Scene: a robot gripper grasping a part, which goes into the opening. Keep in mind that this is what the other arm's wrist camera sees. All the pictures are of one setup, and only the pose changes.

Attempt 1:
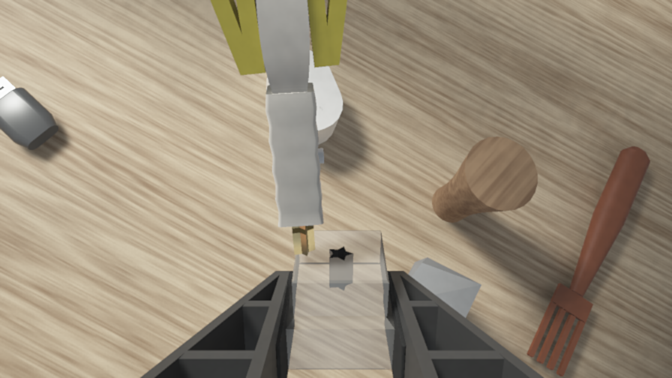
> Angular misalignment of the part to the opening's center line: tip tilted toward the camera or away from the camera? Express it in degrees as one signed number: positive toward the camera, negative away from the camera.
0.1
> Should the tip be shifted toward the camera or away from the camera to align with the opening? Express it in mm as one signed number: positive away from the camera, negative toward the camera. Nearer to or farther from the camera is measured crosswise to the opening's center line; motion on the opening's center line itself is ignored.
2.8
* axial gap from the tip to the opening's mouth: 2.9 mm

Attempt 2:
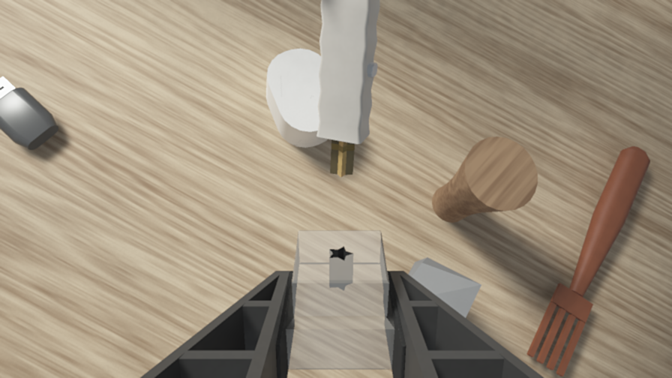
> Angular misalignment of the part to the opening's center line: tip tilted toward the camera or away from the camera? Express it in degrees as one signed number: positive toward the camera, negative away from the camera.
0.9
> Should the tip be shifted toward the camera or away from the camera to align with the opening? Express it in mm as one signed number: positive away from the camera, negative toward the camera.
-1.1
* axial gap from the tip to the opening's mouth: 18.2 mm

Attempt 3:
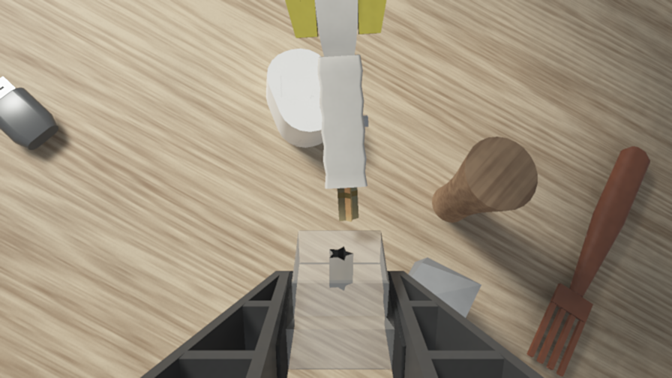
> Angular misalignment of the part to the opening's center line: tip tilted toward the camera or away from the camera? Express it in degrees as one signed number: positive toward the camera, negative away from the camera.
11.5
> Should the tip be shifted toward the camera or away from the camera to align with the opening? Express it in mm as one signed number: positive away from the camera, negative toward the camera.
-4.2
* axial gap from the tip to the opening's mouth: 5.9 mm

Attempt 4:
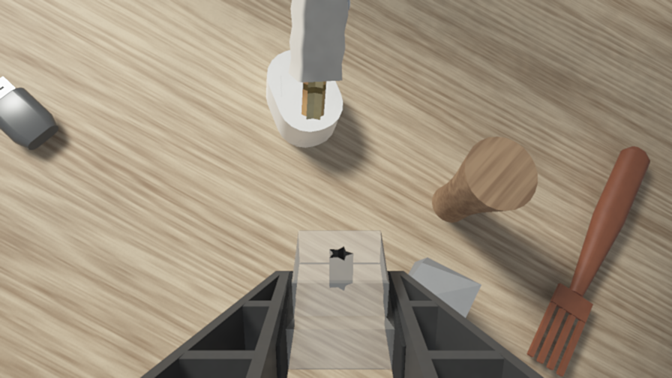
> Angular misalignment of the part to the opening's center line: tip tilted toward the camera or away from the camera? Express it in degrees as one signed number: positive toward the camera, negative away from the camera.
-0.9
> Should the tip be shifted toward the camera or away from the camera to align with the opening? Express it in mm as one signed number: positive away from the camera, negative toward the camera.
-4.9
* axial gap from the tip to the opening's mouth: 28.2 mm

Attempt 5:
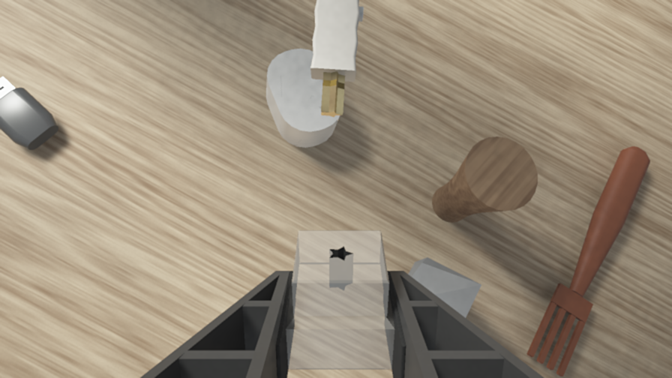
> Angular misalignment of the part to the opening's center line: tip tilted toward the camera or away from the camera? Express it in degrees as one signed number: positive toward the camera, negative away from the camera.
34.3
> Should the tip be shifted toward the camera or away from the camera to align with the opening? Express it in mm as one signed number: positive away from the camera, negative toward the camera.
-5.0
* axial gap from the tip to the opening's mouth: 28.6 mm

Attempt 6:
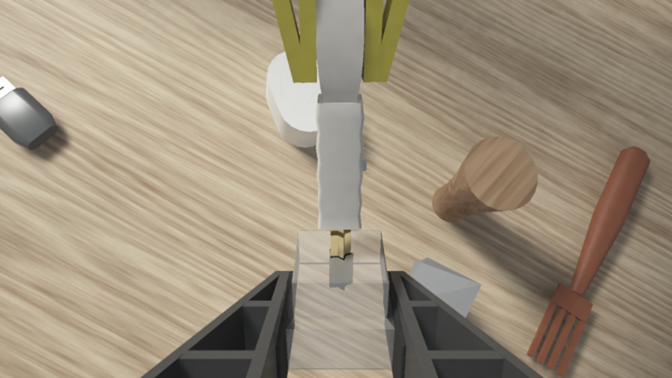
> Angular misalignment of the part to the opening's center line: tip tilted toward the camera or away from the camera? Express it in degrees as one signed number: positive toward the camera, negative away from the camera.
-0.2
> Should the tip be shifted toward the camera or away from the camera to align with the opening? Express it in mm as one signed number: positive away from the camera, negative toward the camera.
-0.1
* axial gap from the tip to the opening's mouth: 0.2 mm

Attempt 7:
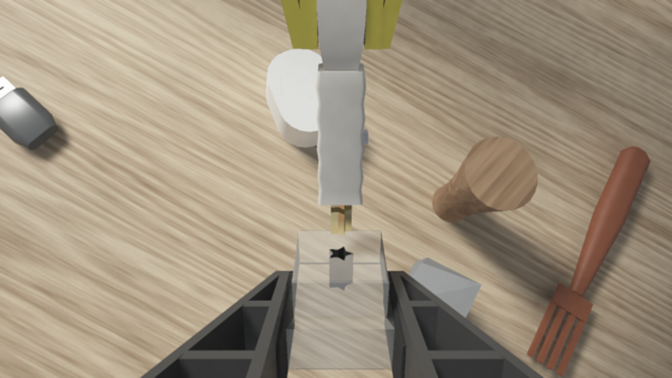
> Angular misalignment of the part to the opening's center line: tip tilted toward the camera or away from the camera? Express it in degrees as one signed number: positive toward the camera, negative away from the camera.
0.0
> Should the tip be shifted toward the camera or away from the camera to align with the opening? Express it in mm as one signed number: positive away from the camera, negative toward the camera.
0.0
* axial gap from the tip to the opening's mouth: 5.6 mm

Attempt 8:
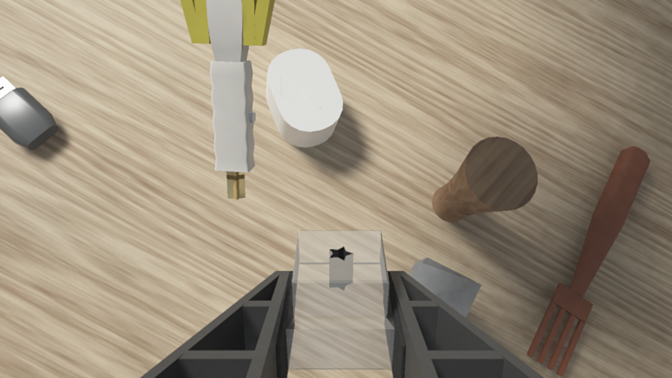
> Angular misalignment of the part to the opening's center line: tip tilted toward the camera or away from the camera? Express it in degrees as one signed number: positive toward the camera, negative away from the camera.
8.4
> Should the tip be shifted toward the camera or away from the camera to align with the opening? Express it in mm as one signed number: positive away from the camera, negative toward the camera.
-26.4
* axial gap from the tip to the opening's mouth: 0.5 mm
